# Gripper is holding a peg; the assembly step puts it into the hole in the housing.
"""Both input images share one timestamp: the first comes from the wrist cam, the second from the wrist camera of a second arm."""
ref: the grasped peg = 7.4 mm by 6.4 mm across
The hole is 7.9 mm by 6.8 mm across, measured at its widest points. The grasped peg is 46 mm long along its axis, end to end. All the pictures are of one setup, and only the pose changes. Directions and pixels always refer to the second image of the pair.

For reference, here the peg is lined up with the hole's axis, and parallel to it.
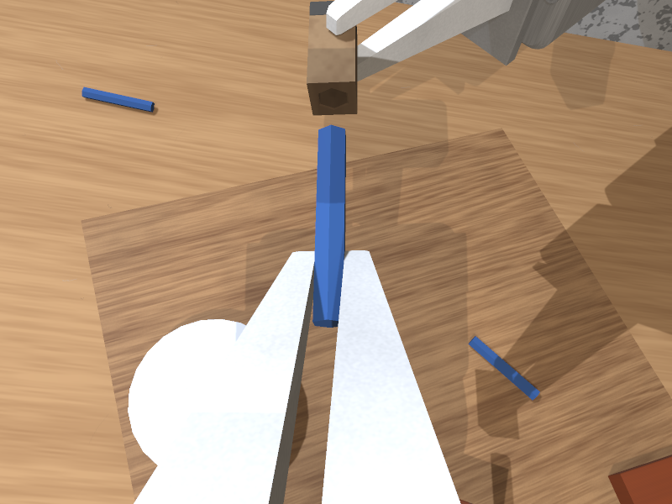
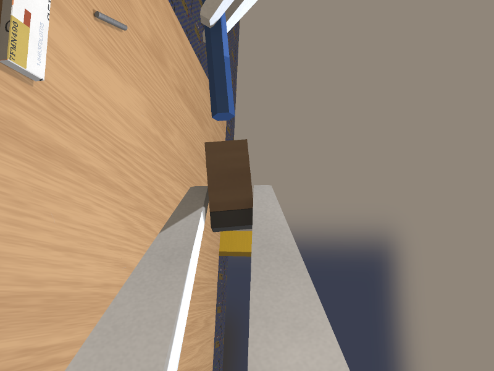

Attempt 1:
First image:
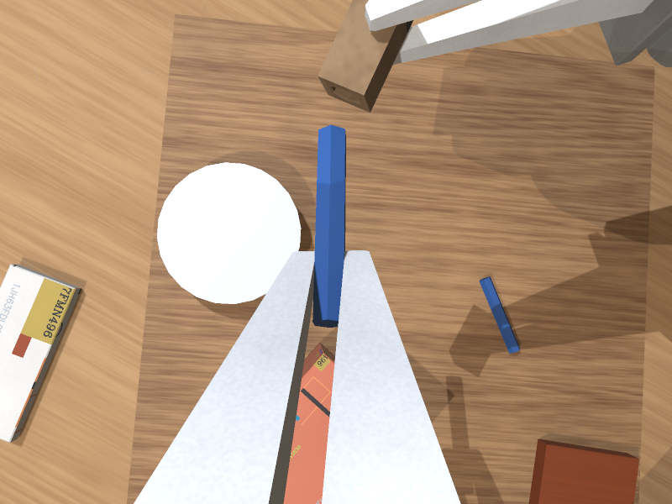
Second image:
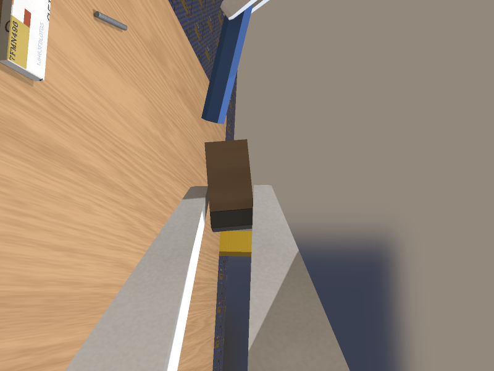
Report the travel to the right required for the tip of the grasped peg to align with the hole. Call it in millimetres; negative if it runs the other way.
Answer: +3.5
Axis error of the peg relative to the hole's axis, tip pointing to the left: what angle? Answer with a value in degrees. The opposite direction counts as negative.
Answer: +18
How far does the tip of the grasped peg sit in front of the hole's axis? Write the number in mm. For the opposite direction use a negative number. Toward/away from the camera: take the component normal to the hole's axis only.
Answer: +0.2
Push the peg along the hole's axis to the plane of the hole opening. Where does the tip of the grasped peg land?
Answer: (214, 147)
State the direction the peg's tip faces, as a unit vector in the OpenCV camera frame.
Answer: [-0.25, 0.94, 0.24]
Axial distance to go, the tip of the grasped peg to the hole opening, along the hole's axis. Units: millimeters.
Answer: 8.7 mm

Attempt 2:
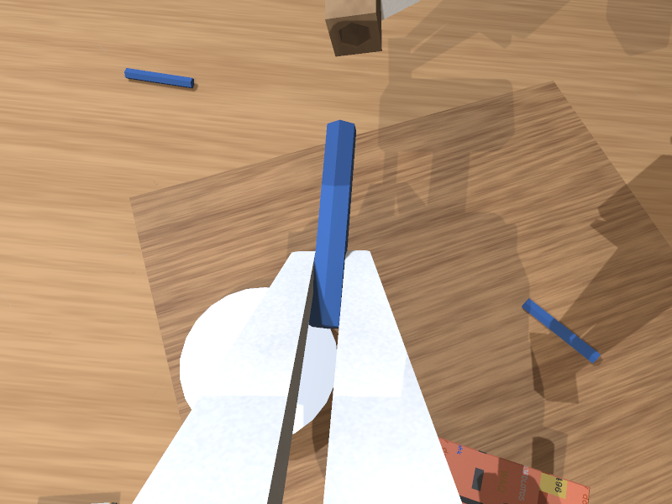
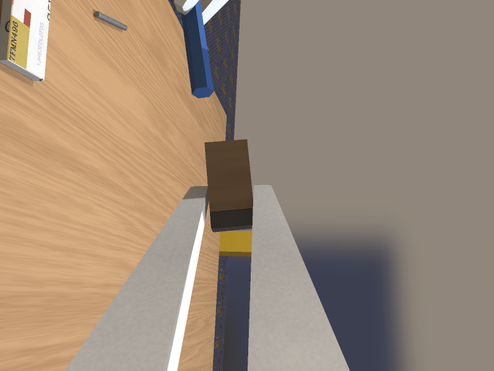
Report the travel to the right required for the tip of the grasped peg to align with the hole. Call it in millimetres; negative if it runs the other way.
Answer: +6.0
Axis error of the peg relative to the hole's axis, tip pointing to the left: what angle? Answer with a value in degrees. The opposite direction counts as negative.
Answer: -3
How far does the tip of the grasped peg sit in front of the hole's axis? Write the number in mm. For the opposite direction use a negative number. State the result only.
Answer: -4.0
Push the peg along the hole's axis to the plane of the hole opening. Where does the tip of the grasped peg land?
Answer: (207, 152)
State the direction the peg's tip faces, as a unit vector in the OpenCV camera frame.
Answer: [0.16, 0.95, -0.28]
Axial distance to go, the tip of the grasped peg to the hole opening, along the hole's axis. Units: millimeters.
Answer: 20.5 mm

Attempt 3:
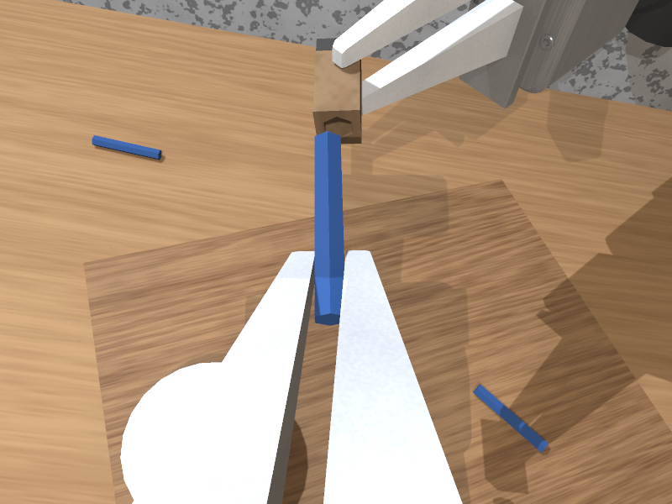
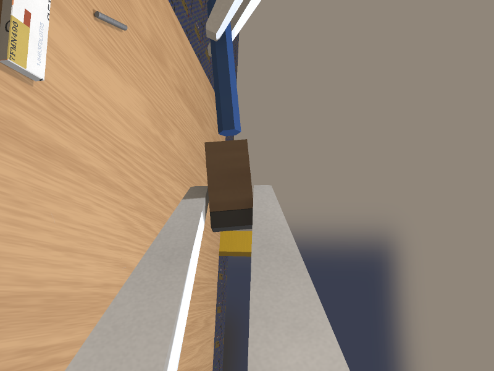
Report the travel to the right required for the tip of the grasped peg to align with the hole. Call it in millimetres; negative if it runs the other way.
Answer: -1.6
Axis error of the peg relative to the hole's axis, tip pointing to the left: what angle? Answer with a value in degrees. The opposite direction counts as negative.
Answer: 0
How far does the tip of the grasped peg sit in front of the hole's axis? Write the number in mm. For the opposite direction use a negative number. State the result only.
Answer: -2.4
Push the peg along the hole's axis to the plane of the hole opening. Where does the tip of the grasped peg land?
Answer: (231, 148)
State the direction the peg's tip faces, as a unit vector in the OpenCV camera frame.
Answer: [0.10, 0.98, -0.17]
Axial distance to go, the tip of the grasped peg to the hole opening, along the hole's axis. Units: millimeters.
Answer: 5.3 mm
